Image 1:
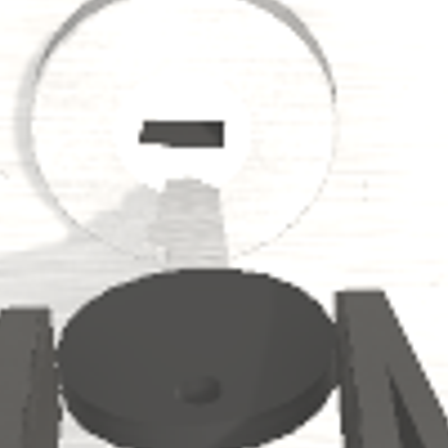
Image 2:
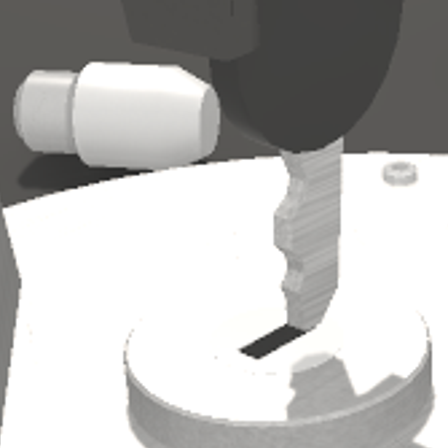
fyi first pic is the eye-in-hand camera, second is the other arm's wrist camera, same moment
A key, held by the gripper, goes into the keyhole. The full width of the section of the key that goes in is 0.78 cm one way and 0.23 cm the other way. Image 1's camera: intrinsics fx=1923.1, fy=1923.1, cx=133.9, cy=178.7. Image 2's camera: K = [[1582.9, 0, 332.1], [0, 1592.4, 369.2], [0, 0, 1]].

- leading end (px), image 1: (178, 186)
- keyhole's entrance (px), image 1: (182, 133)
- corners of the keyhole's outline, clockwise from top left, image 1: (140, 119), (225, 121), (224, 148), (139, 145)
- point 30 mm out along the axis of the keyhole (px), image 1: (169, 292)
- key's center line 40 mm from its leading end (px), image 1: (203, 423)
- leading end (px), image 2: (304, 323)
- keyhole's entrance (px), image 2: (277, 339)
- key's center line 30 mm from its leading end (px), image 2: (310, 21)
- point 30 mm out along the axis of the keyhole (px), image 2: (259, 53)
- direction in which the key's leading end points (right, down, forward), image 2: [-0.03, 0.89, 0.46]
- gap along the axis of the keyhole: 3.4 mm
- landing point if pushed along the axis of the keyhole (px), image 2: (305, 353)
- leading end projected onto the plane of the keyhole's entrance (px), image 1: (179, 170)
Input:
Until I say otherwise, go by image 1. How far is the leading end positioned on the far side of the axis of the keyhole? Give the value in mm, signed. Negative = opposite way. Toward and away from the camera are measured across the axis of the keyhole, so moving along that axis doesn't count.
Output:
4.2
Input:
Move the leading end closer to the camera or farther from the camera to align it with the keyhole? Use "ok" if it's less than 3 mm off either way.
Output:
closer
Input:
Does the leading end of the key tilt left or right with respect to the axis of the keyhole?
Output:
left
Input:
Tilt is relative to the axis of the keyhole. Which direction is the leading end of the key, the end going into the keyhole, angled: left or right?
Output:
left
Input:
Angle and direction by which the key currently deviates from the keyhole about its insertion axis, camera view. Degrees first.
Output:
5° counterclockwise
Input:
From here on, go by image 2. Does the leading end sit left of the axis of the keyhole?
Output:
no
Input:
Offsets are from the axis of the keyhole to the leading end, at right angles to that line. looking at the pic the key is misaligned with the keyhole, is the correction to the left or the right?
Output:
to the left
